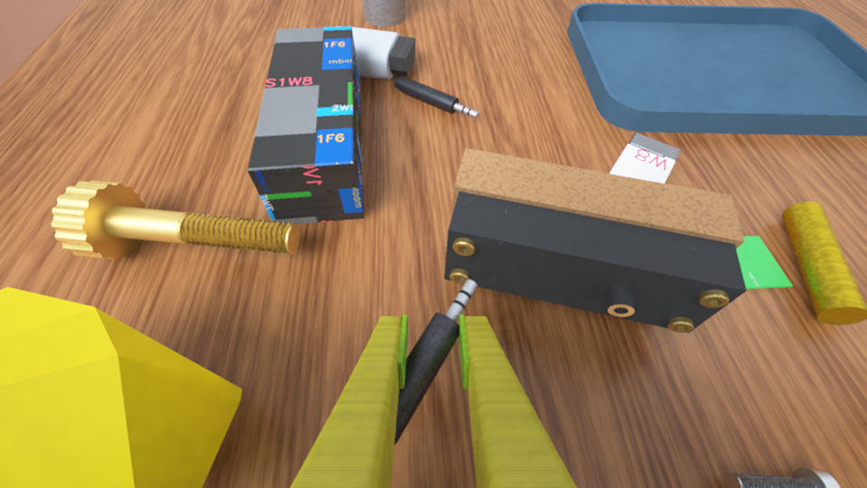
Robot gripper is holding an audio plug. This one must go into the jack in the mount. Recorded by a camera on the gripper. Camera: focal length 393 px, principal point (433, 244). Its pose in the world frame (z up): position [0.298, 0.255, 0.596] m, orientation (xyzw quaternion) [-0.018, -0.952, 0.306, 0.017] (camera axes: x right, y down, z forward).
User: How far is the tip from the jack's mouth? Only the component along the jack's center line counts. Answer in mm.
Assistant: 5.2 mm
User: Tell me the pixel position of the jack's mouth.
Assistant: (620, 310)
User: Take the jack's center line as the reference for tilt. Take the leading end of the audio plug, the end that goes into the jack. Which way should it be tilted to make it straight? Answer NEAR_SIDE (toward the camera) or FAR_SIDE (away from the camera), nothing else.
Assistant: FAR_SIDE
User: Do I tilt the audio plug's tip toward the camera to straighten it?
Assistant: No.
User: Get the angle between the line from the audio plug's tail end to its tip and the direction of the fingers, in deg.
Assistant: 45.3°
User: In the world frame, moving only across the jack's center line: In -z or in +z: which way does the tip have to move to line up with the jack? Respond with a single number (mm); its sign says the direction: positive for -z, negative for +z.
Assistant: +6.5
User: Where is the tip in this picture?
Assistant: (472, 281)
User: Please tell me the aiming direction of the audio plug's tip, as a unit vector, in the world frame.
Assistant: [-0.55, -0.83, 0.10]
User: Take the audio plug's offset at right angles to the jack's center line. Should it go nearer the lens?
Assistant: No
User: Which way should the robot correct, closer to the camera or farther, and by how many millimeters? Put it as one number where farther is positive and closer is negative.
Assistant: +15.5 mm
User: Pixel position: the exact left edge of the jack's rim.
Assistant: (613, 309)
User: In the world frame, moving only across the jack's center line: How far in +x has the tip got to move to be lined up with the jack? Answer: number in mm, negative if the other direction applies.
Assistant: -42.2
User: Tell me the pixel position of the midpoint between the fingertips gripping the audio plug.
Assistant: (433, 326)
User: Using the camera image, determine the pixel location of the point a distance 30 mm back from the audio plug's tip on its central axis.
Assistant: (416, 374)
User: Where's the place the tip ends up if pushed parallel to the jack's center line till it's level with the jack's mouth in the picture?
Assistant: (475, 267)
